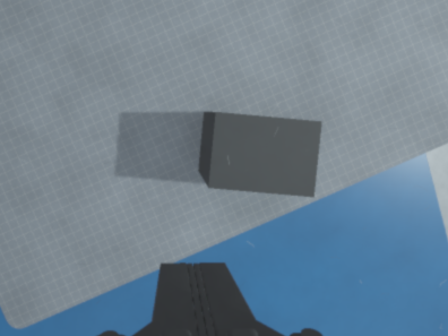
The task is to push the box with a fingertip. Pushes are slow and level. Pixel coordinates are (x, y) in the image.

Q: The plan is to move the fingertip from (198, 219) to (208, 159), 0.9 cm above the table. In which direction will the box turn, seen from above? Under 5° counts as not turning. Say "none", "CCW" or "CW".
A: CW

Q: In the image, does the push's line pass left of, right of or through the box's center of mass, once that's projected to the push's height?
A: Left of it

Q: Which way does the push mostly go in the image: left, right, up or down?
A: up
